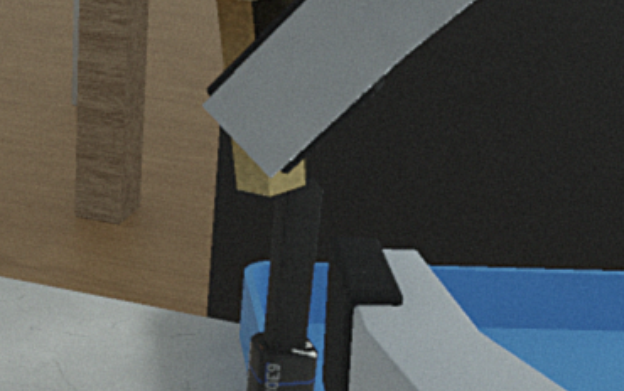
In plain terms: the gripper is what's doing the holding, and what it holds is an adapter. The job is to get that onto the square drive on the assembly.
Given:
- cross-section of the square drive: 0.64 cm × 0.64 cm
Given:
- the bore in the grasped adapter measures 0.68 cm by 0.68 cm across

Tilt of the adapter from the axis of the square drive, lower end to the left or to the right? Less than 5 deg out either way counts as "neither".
right
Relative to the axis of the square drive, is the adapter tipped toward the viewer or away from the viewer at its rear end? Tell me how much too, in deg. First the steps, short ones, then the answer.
If it were straight, the adapter would be seen about 71° from end-on
It's seen about 62° from end-on
Its rear end leans 71 - 62 = 9° toward the viewer, so its lower end points away from the viewer
=> toward, 9 deg
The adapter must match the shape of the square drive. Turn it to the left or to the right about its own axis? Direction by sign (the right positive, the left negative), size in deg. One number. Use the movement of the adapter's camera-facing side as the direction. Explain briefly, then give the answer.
Across its lower end, its midline runs from (238, 180) to (305, 177)
Matched to the square drive, that would run from (239, 186) to (304, 172)
So it's rolled about 19° to the left
=> 19
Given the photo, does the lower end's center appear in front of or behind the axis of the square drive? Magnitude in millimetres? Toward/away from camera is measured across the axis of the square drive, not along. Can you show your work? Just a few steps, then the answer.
Lower end at (272, 179), square drive at (299, 184)
Gap along the axis ≈ 2.0 mm
Pushed straight on, it lands at (271, 190)
Its miss has a component of 8.8 px toward the viewer
Scale that way ≈ 1.93 px/mm
Offset = 8.8 / 1.93 = 4.6 mm
=> in front, 4.6 mm
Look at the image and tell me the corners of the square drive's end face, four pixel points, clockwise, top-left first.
(276, 178), (312, 177), (323, 189), (287, 190)
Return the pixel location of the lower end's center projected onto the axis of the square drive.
(301, 172)
